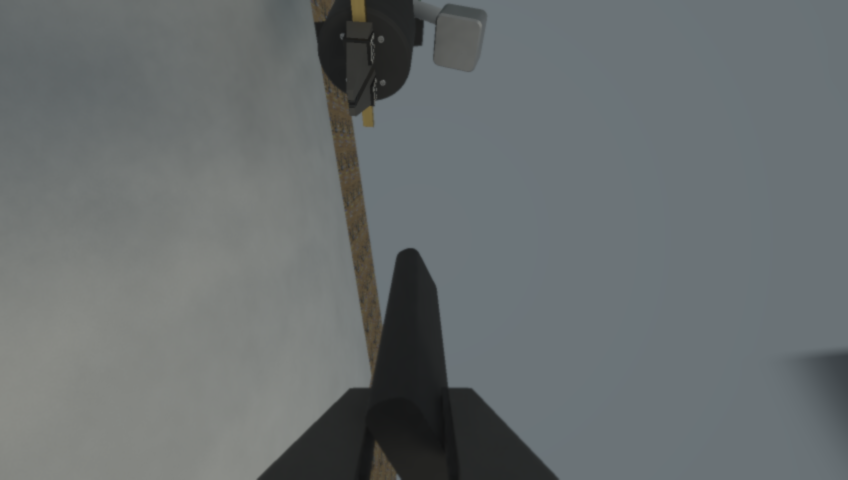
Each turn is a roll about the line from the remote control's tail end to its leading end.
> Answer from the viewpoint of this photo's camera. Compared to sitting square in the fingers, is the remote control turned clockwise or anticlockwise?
anticlockwise
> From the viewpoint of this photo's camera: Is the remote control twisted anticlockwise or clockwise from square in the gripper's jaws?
anticlockwise
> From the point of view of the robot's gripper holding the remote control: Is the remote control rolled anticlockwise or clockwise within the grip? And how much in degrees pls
26° anticlockwise
